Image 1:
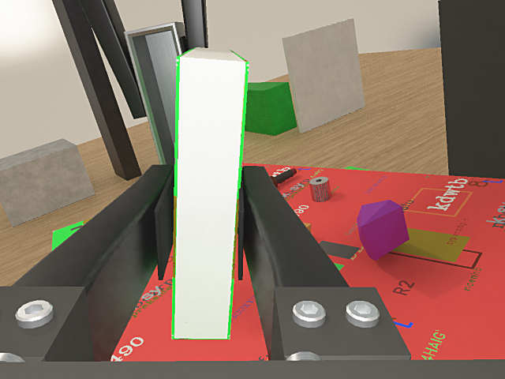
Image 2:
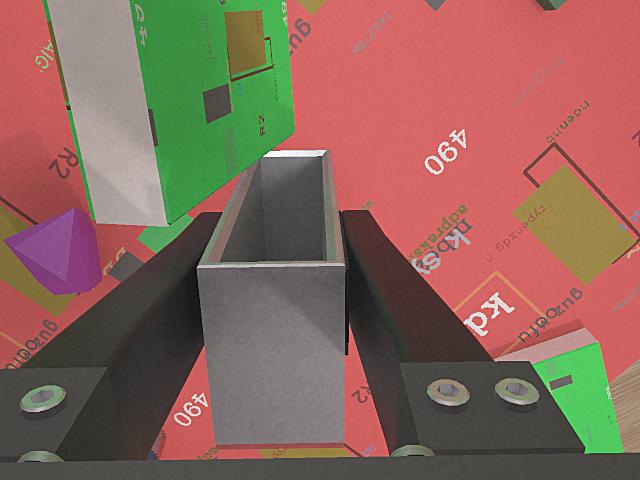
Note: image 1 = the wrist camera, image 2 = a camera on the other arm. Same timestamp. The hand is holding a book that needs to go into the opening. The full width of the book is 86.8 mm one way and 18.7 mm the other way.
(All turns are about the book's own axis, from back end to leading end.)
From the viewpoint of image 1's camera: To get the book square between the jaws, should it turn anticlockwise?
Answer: yes

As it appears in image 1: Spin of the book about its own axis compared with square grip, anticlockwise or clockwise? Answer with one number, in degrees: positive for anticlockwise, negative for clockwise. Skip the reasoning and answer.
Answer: -3

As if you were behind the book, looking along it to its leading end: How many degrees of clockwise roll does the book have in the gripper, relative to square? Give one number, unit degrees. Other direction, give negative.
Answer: 3
